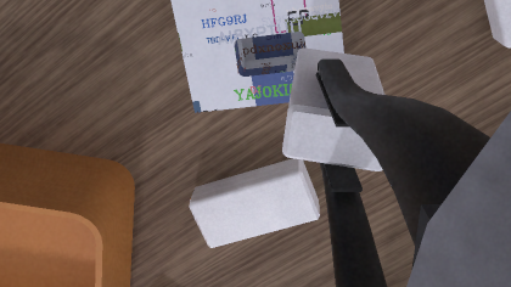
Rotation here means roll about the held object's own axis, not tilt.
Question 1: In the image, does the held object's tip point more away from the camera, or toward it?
away
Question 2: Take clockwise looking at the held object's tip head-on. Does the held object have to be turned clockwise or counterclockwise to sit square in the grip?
clockwise
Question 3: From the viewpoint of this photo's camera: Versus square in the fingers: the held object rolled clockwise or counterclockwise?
clockwise
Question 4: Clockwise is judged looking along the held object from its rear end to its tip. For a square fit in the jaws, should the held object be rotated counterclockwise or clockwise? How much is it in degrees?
6° counterclockwise
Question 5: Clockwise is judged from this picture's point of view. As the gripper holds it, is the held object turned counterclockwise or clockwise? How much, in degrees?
6° clockwise
